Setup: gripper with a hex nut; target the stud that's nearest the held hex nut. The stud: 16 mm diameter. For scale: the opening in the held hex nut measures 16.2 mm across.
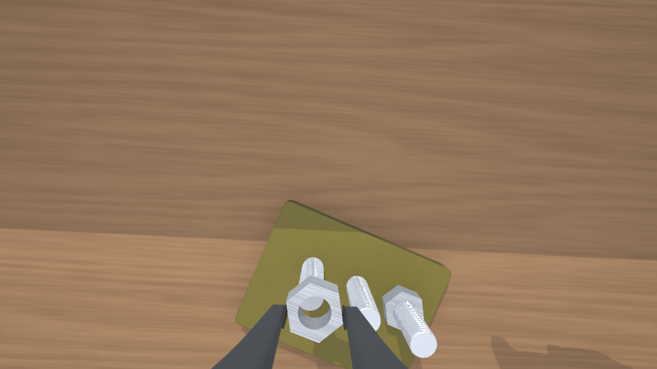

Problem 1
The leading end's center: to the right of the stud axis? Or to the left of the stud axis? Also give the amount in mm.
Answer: right, 2.9 mm
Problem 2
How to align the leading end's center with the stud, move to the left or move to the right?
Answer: left
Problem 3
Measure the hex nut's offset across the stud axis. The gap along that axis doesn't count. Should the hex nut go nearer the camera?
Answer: No
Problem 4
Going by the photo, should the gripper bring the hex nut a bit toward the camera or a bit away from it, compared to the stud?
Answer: A bit away from the camera, 2.4 mm.
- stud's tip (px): (310, 297)
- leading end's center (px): (315, 302)
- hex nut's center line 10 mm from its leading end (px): (314, 309)
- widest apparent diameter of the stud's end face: 26 px
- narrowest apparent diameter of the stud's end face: 25 px
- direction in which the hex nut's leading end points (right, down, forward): [-0.03, -0.01, 1.00]
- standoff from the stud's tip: 12.2 mm
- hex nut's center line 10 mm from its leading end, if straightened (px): (314, 310)
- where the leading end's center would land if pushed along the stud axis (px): (315, 293)
